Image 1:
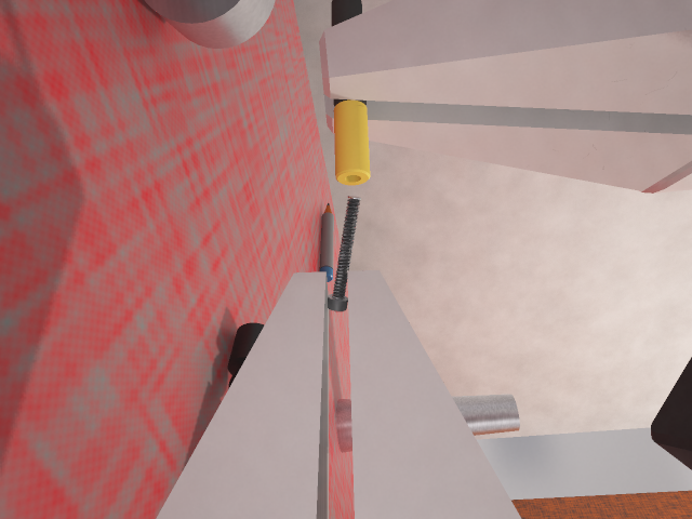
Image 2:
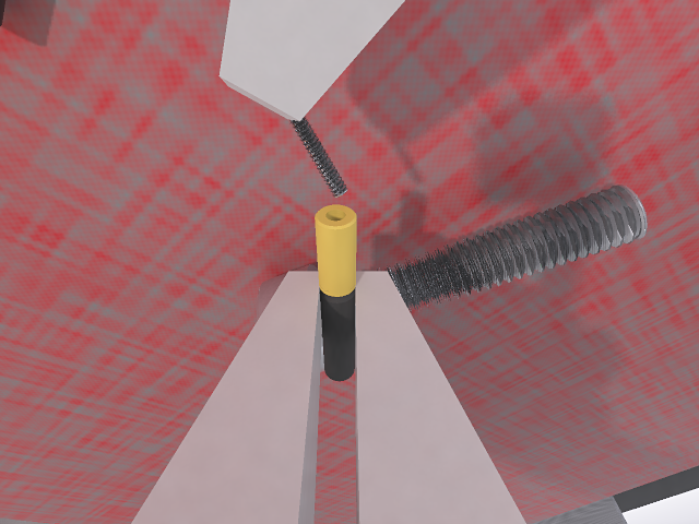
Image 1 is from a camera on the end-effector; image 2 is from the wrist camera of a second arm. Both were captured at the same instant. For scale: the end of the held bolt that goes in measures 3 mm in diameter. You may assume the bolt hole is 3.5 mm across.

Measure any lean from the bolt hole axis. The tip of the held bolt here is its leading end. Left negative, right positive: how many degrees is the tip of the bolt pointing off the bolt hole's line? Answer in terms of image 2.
28°
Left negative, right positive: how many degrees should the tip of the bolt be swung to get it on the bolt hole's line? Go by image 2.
-28°
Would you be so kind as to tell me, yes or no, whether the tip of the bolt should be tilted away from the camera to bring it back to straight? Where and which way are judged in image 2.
Yes
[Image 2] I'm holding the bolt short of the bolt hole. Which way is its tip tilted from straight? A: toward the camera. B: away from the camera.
A
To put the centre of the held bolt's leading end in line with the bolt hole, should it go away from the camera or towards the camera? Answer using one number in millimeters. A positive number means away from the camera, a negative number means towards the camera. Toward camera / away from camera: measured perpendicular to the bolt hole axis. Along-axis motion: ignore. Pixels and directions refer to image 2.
0
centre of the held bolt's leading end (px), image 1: (354, 196)
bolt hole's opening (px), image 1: (352, 178)
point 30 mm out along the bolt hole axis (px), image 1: (358, 316)
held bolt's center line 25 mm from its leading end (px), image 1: (336, 305)
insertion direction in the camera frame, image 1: [-0.03, -0.97, 0.26]
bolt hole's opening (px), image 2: (335, 215)
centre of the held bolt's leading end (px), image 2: (341, 193)
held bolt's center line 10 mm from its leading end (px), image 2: (311, 142)
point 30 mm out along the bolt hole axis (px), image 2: (331, 31)
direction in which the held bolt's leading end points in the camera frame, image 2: [0.48, 0.77, 0.42]
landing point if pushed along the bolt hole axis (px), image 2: (341, 215)
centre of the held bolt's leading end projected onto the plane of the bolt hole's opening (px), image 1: (353, 176)
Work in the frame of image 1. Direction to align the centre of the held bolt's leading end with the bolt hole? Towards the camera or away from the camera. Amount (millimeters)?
away, 1 mm
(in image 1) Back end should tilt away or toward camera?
toward
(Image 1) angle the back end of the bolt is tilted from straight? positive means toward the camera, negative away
-29°
